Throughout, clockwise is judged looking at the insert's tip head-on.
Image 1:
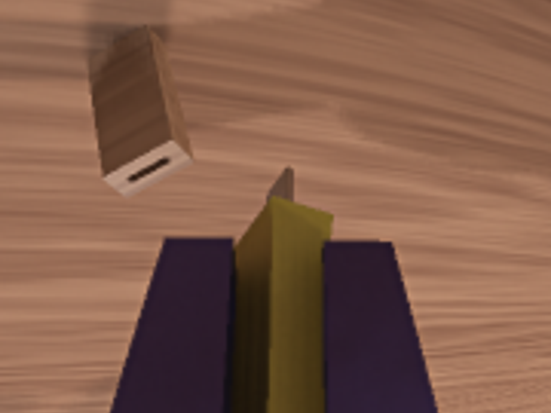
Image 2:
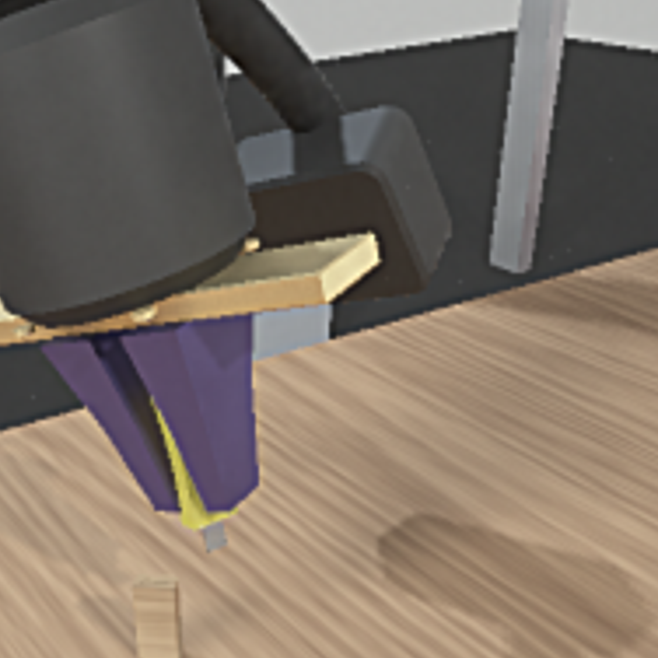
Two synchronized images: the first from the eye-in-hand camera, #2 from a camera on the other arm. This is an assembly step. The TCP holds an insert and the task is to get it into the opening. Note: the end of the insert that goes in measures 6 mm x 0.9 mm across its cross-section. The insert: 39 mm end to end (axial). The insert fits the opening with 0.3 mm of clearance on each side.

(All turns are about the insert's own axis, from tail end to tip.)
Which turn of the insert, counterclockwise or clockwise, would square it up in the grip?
Clockwise
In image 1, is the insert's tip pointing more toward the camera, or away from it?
Away
